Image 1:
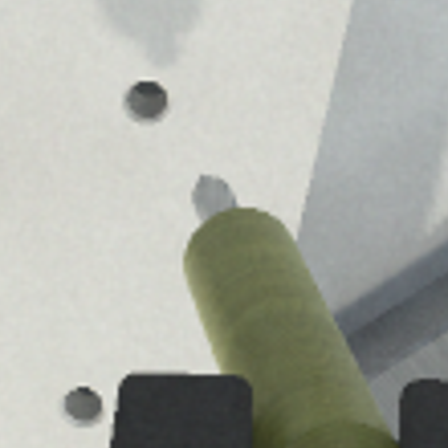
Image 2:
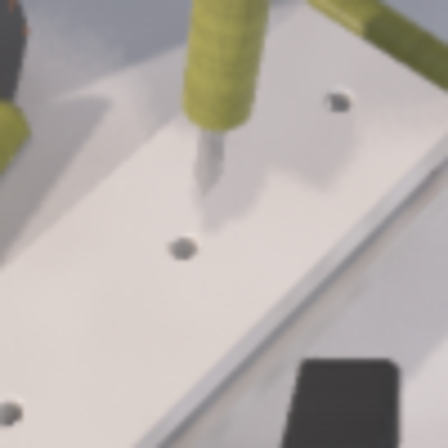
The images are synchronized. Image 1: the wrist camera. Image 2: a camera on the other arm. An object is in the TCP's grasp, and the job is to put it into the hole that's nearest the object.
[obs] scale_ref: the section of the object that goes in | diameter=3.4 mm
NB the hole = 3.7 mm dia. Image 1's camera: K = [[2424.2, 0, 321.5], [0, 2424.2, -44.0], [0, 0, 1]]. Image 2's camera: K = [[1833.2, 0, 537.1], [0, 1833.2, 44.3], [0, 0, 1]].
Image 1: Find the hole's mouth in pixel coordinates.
[146, 101]
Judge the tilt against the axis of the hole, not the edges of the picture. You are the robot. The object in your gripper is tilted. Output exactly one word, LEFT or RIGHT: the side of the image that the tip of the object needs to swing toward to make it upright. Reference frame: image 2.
RIGHT
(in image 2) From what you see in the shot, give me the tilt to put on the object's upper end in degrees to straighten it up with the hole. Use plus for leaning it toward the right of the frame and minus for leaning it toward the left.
-12°
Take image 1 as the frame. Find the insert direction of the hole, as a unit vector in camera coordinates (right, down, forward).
[0.00, -0.34, 0.94]
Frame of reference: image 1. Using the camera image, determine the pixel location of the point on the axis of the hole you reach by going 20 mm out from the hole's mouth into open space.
[131, 194]
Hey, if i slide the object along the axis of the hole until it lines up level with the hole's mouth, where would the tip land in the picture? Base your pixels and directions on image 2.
[219, 262]
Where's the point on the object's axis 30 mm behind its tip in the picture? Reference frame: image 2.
[224, 54]
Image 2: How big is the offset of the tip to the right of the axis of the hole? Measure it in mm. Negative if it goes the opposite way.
4
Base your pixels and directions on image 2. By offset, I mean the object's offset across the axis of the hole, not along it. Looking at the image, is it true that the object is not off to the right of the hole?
No
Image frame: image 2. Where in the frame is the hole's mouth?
[184, 246]
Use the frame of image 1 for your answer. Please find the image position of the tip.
[203, 176]
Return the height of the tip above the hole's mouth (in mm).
16 mm
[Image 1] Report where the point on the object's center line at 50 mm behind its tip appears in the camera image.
[310, 421]
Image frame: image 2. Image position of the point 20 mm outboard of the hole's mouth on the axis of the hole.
[162, 162]
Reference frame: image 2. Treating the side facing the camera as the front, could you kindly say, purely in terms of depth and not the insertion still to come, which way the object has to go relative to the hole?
Toward the back
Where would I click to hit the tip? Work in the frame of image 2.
[204, 196]
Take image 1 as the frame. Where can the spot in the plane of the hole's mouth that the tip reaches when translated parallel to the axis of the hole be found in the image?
[210, 102]
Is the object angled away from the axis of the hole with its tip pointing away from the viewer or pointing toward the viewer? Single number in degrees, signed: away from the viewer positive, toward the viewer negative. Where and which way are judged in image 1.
7
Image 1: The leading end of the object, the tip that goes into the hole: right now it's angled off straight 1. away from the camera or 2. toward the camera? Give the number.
1
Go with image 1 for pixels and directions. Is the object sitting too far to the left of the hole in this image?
No
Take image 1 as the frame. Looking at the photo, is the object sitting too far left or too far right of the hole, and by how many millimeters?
Too far right, 6 mm
